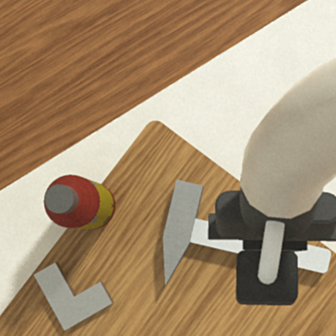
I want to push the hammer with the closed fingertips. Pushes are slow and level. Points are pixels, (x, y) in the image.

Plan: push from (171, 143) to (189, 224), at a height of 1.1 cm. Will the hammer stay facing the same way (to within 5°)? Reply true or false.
true
